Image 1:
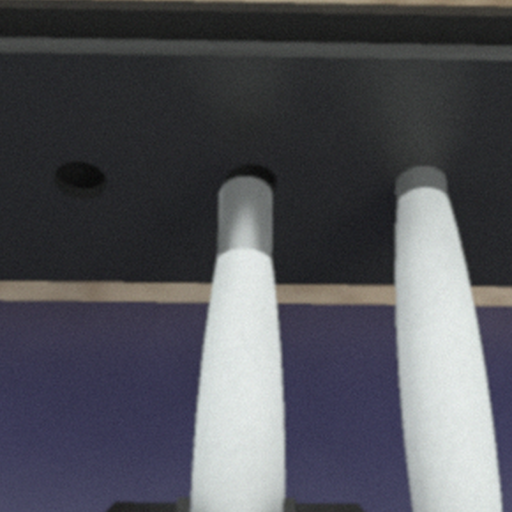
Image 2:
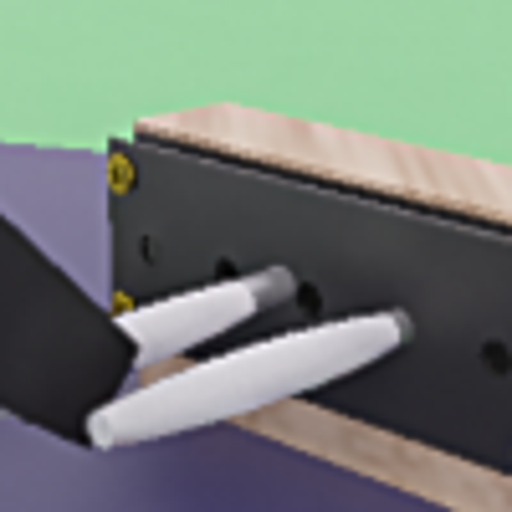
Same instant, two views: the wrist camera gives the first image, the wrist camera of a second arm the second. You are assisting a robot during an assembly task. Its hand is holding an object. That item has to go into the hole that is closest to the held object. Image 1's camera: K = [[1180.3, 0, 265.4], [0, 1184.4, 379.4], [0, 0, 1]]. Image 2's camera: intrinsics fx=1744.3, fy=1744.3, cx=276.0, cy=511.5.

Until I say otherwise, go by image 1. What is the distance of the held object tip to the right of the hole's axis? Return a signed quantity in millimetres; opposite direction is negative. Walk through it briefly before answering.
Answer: Leading end at x=246, y=193, hole at x=251, y=182
Gap along the axis ≈ 5.4 mm
Pushed straight in, it lands at x=246, y=156
Its miss has a component of 5.1 px to the left
Scale that way ≈ 9.05 px/mm
Offset = 5.1 / 9.05 = 0.6 mm
Answer: -0.6
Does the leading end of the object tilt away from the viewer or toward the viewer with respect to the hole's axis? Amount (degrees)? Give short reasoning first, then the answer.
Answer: Leading end at x=246, y=193
30 mm back along its center line: x=239, y=444
If it were straight, that would be at x=244, y=431
The difference has a component of 14.2 px away from the viewer
At about 5.81 px/mm, that's 14.2 / 5.81 = 2.4 mm
Its rear end leans asin(2.4 / 30) = 5° that way, so its leading end points toward the viewer
Answer: Toward, 5 deg
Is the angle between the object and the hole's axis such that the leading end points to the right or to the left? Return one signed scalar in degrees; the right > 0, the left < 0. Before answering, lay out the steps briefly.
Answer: Leading end at x=246, y=193
30 mm back along its center line: x=239, y=444
If it were straight, that would be at x=244, y=431
The difference has a component of 5.2 px to the left
At about 10.79 px/mm, that's 5.2 / 10.79 = 0.5 mm
Its rear end leans asin(0.5 / 30) = 1° that way, so its leading end points to the right
Answer: 1
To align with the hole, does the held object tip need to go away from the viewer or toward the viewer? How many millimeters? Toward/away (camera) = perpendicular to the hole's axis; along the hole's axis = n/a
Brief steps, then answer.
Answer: Image 1: leading end at x=246, y=193, hole at x=251, y=182
Image 2: leading end at x=282, y=282, hole at x=308, y=300
Let g be the gap along the axis, d the offset away from image 1's camera, and s the offset to the right in image 1
s ≈ -0.6 mm
In image 1 it looks 1.1 mm out along the axis: 0.71 g + 0.7 d = 1.1
In image 2 it looks -3.8 mm across the axis (down is positive): 0.91 d + 0.42 s = -3.8
Solving: g = 5.4 mm, d = -3.9 mm
Answer: Away, 3.9 mm
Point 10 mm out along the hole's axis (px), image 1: x=251, y=250
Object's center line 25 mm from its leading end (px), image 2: x=164, y=329
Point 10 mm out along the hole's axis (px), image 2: x=264, y=313
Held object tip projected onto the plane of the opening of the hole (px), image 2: x=306, y=275
